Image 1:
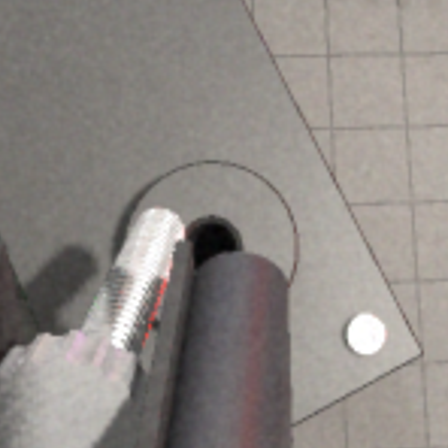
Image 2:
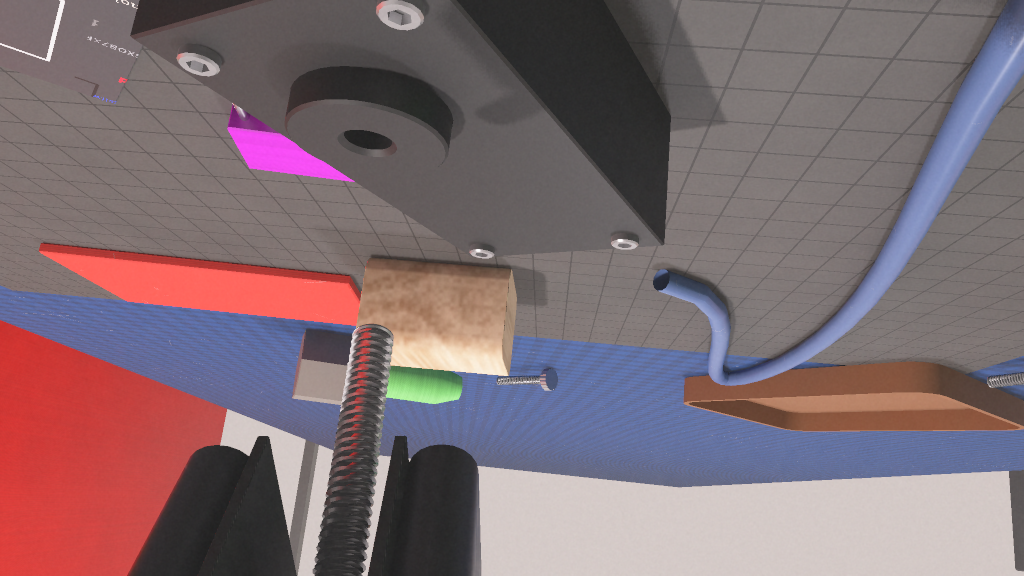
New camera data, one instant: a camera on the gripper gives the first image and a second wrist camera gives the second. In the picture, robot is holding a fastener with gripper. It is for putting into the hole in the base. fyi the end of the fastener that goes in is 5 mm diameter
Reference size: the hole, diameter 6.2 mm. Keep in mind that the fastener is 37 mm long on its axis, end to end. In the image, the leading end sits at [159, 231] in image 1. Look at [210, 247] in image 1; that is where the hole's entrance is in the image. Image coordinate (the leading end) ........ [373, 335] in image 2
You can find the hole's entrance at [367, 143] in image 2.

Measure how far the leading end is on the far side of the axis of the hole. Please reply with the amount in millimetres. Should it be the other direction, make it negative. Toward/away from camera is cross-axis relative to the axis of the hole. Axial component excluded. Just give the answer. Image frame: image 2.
-1.8

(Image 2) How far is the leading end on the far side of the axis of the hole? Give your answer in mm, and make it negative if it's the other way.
-1.8

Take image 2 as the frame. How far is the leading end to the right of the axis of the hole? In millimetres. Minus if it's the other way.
4.4

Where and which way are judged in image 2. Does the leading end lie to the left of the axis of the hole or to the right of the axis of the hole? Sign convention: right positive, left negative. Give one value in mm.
4.4

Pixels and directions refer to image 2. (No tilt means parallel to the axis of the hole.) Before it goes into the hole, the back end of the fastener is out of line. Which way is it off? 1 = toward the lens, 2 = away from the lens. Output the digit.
1

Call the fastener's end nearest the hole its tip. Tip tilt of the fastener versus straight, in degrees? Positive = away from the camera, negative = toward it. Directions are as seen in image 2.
+27°
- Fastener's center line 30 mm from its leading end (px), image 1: [87, 389]
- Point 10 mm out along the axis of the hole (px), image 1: [210, 239]
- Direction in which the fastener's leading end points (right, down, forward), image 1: [0.00, -0.18, 0.98]
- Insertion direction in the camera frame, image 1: [-0.10, 0.27, 0.96]
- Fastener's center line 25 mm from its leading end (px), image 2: [344, 536]
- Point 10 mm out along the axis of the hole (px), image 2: [355, 216]
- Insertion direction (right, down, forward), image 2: [0.10, -0.96, 0.26]
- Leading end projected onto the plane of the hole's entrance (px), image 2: [402, 144]
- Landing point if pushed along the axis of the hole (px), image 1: [170, 254]
